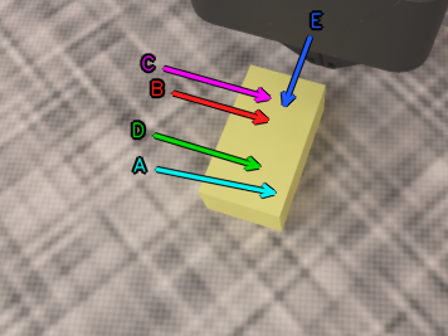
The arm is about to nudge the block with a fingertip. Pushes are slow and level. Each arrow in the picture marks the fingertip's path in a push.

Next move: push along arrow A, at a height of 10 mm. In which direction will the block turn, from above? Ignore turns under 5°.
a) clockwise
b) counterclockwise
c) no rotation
b
